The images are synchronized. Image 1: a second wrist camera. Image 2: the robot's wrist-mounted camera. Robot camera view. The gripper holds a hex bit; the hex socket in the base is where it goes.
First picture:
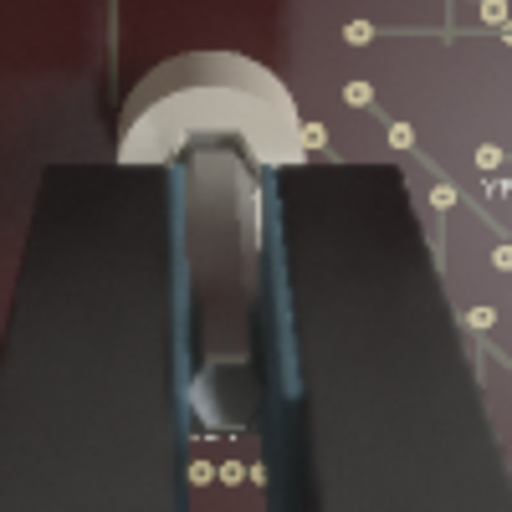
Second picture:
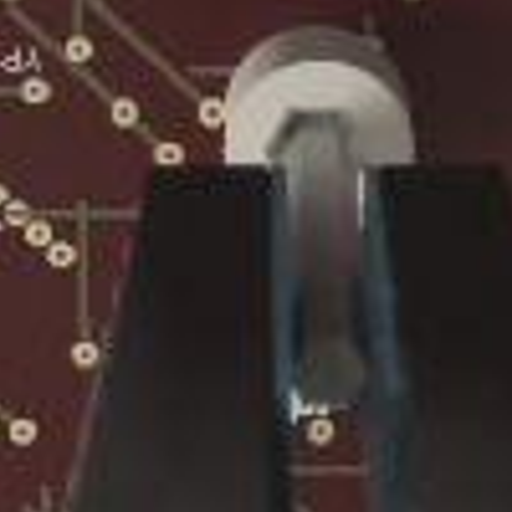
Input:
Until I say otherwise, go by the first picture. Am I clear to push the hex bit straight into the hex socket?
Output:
Yes. It's lined up and straight, so guide it straight in.

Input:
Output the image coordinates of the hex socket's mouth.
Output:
[211, 175]

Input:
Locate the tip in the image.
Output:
[214, 179]

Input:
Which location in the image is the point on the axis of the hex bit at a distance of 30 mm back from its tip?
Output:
[226, 391]

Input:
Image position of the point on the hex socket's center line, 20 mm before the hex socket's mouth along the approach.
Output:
[218, 306]

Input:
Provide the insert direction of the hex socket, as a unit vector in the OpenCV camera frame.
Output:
[0.00, -0.30, 0.95]

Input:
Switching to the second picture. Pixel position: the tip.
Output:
[316, 160]

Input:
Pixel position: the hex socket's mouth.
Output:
[318, 150]

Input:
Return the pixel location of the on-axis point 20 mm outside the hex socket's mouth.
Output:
[326, 279]

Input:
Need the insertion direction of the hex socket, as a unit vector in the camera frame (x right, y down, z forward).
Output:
[0.00, -0.30, 0.95]

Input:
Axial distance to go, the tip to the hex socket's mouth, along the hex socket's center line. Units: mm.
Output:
1.3 mm

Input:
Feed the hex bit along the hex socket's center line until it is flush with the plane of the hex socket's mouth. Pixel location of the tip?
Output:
[316, 153]

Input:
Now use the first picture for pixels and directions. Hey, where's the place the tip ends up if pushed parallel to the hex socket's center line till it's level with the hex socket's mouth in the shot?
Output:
[213, 172]

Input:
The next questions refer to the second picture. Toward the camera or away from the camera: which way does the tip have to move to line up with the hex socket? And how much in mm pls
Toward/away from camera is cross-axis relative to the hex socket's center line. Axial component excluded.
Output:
toward, 0.2 mm

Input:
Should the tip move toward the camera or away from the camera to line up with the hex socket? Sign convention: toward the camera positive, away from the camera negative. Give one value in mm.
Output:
0.2
